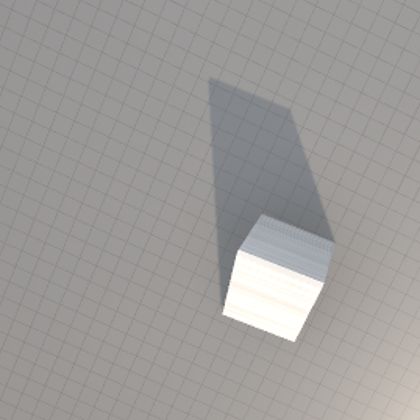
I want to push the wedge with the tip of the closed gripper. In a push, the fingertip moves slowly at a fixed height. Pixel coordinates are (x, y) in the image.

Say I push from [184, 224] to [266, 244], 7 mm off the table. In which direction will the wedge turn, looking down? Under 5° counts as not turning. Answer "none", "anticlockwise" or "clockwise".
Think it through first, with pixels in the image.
In the image, it goes mostly right.
The center of mass is at [278, 276]. Projected to the push's height, it's at [282, 268].
The push's line passes above the center of mass.
Pushing right, above the center of mass, turns it clockwise.
Answer: clockwise
